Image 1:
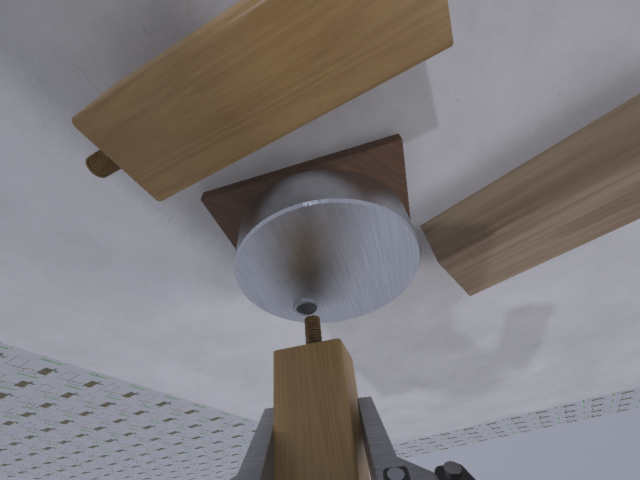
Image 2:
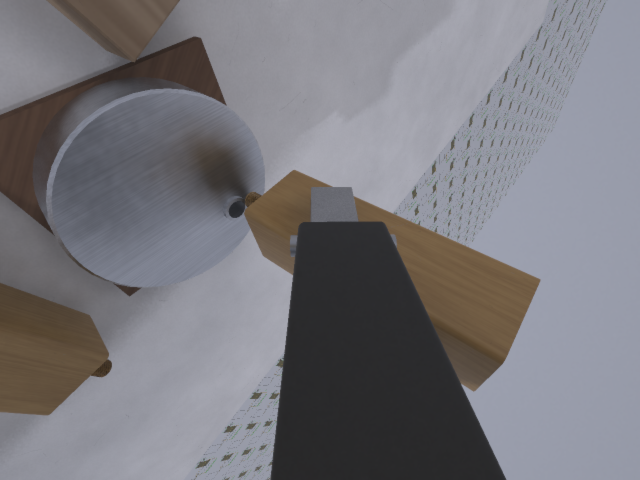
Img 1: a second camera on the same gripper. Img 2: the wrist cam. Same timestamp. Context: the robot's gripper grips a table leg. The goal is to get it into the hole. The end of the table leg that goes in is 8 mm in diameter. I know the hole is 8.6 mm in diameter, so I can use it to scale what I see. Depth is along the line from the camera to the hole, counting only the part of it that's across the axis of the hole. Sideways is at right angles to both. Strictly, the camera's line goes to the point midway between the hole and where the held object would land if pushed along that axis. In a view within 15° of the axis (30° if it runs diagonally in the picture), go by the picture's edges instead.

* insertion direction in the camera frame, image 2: [-0.70, -0.47, 0.53]
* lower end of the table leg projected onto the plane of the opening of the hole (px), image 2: (249, 198)
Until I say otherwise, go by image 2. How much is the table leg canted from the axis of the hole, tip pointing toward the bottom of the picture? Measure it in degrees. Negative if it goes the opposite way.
5
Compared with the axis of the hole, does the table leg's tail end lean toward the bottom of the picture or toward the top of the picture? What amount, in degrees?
up, 5°
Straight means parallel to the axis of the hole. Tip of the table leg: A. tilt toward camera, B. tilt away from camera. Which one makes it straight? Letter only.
B
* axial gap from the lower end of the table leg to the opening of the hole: 1 mm
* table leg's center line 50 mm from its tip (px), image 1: (321, 437)
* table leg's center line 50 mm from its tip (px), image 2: (337, 246)
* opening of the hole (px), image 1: (305, 308)
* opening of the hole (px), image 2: (237, 209)
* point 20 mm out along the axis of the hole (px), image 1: (307, 348)
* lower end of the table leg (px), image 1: (312, 318)
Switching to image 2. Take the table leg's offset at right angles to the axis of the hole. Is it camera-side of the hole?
No.
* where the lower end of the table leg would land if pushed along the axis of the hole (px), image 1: (312, 316)
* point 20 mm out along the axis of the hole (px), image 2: (263, 229)
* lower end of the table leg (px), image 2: (251, 199)
